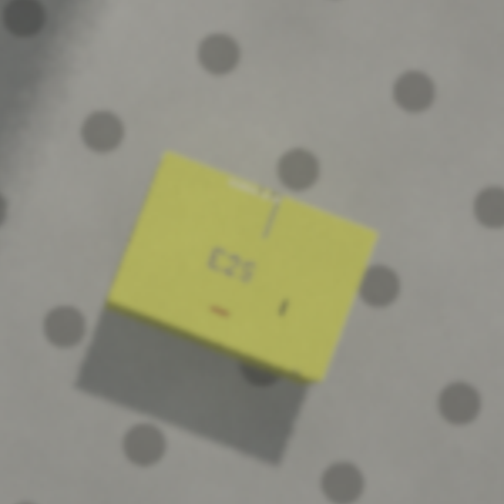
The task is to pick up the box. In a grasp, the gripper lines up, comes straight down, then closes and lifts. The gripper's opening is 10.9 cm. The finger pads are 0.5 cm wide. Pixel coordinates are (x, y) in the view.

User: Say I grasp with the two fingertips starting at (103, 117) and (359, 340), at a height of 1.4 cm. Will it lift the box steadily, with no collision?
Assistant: Yes
